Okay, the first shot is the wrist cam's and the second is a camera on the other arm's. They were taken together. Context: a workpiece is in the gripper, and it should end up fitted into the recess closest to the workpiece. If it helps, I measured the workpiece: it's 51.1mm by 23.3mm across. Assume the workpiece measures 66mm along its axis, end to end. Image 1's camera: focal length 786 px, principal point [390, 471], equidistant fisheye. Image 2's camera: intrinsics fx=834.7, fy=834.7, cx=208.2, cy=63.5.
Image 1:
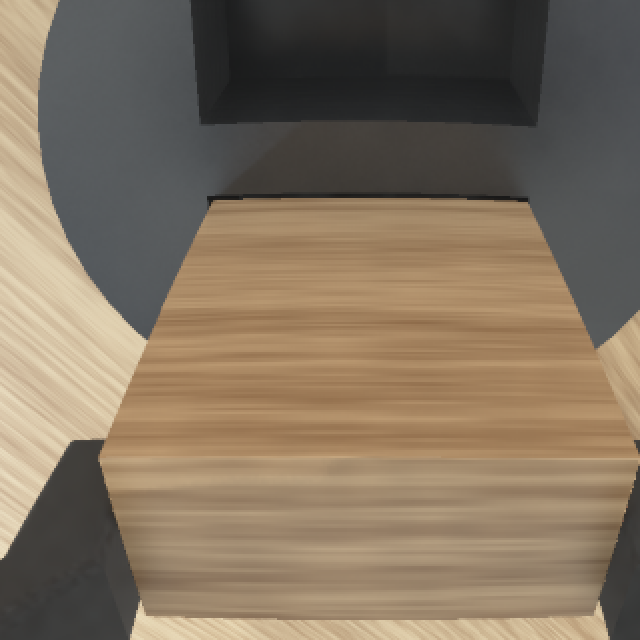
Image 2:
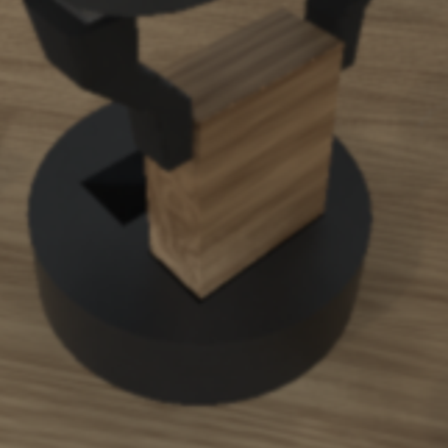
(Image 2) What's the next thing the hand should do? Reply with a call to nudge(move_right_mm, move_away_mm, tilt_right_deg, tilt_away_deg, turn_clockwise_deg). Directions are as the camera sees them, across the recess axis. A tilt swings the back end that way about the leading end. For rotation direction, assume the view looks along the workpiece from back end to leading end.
nudge(-0.3, -0.2, 2, -2, 0)
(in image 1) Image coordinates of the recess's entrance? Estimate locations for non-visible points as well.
[367, 259]
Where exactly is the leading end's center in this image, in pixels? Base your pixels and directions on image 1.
[370, 262]
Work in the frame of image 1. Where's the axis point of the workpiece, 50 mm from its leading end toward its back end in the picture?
[369, 448]
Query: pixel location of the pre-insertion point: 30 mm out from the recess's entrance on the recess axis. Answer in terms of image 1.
[366, 360]
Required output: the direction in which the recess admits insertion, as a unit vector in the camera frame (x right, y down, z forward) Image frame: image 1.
[-0.02, -0.68, 0.73]
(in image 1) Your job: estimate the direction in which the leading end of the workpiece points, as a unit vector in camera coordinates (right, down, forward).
[-0.02, -0.65, 0.76]
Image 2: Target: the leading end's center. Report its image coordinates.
[239, 230]
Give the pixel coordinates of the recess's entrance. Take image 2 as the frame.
[238, 232]
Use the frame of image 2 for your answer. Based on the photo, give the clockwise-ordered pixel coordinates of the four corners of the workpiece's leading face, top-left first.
[151, 250], [272, 173], [323, 211], [201, 298]
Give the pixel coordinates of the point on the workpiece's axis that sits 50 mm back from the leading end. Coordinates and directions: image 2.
[243, 105]
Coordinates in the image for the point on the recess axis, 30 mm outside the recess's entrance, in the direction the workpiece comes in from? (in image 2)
[243, 164]
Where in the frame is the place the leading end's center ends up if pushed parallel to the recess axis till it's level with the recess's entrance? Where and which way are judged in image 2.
[239, 232]
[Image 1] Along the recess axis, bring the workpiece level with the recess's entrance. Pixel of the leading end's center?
[370, 260]
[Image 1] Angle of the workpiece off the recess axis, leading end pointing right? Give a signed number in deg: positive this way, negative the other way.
0
